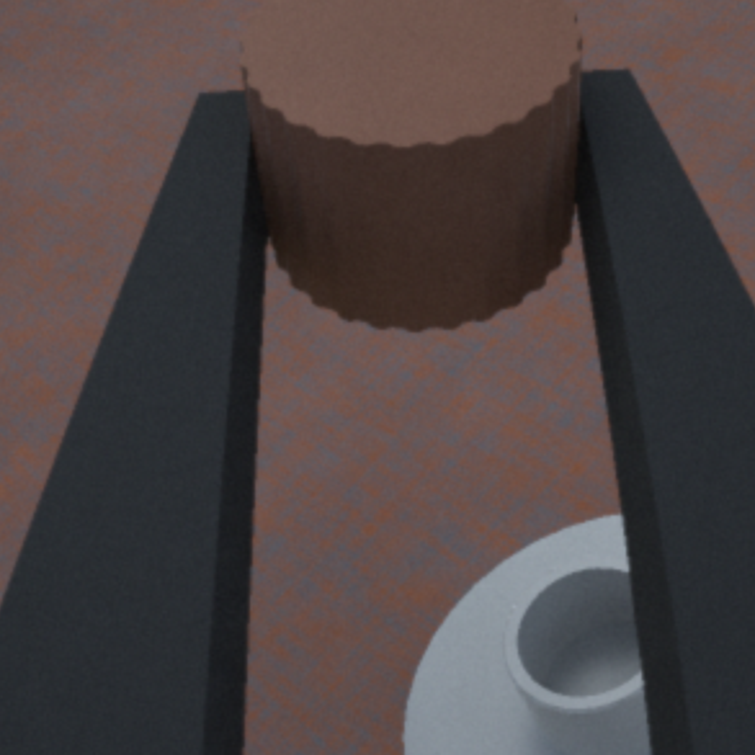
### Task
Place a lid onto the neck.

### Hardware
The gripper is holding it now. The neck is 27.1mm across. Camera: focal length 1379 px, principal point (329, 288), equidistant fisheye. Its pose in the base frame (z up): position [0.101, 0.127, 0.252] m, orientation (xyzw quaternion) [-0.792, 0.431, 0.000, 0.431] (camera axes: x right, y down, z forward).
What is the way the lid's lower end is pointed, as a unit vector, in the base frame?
[-0.14, 0.26, -0.95]
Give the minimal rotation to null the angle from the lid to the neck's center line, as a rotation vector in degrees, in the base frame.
[-15, -8, 0]
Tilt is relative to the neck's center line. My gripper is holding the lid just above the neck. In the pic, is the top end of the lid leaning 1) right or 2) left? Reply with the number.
1
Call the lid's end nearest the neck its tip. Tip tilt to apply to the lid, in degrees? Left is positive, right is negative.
-15.3°
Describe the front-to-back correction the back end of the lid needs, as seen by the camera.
Leaning away from the camera
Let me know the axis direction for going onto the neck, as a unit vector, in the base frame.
[0.00, 0.00, -1.00]
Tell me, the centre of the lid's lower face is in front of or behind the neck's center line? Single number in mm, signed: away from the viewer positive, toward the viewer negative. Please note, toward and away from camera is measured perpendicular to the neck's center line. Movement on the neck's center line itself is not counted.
+2.6
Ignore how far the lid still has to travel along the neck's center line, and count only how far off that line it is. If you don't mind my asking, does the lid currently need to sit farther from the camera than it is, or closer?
closer
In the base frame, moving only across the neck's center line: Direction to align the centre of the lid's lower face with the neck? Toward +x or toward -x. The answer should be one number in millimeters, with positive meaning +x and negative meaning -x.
-3.6
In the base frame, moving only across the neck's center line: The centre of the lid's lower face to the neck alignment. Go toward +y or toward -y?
-y
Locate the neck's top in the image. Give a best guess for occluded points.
(589, 630)
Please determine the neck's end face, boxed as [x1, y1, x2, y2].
[504, 557, 675, 708]
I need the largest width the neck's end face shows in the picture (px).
176 px
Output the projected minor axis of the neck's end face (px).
144 px
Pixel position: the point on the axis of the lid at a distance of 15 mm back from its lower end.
(414, 109)
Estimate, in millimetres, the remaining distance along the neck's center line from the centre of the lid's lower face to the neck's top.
80.7 mm
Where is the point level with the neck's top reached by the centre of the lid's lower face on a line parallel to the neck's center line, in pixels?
(598, 610)
